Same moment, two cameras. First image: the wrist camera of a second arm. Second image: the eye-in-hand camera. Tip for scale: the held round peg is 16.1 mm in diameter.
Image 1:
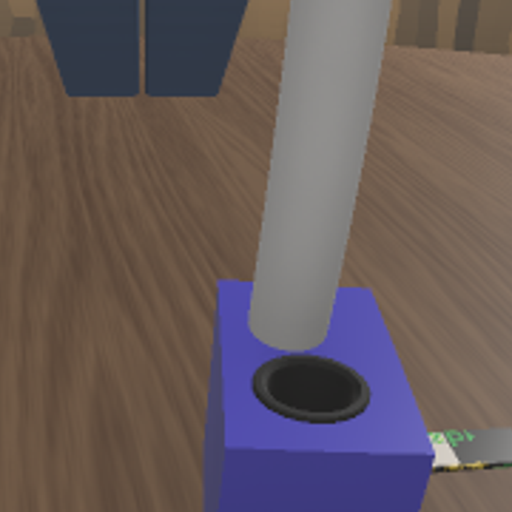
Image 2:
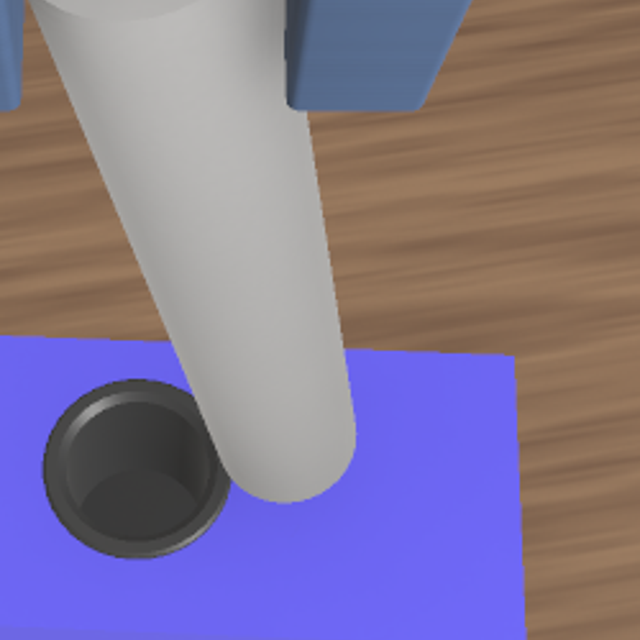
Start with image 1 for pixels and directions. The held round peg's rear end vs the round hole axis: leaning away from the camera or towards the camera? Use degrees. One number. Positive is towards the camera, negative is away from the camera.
10

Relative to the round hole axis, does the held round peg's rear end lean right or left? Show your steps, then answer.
Tip at (287, 325)
50 mm back along its center line: (327, 91)
If it were straight, that would be at (315, 76)
The difference has a component of 14.2 px right
At about 5.78 px/mm, that's 14.2 / 5.78 = 2.5 mm
Its rear end leans asin(2.5 / 50) = 3° that way, so its tip points left
=> Right

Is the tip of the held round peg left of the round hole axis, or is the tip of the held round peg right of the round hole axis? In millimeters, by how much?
Left, 6.2 mm

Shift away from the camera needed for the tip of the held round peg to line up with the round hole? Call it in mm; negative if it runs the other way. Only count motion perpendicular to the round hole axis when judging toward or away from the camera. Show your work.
Image 1: tip at (287, 325), round hole at (311, 383)
Image 2: tip at (286, 436), round hole at (137, 465)
Let g be the gap along the axis, d the offset away from image 1's camera, and s the offset to the right in image 1
s ≈ -6.2 mm
In image 1 it looks 10.8 mm out along the axis: 0.85 g + 0.52 d + 0.01 s = 10.8
In image 2 it looks 17.3 mm across the axis (right is positive): 0.97 d - 0.25 s = 17.3
Solving: g = 2.8 mm, d = 16.2 mm
=> -16.2

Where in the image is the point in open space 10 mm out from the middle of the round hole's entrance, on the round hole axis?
(319, 336)

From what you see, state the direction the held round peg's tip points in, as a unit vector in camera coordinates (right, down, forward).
[-0.04, 0.81, 0.59]

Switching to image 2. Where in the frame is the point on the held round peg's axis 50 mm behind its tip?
(229, 236)

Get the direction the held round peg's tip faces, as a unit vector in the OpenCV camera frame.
[0.18, 0.33, 0.93]

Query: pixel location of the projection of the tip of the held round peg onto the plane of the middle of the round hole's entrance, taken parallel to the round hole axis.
(284, 445)

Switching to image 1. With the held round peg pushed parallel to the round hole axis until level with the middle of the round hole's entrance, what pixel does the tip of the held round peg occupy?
(286, 337)

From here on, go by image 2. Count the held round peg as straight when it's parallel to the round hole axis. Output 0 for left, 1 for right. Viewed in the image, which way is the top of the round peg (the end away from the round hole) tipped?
0

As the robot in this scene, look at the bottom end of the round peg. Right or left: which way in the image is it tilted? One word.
right

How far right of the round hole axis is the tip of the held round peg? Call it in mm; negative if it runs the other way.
16.8

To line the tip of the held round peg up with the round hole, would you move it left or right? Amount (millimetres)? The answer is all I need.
Left, 16.8 mm
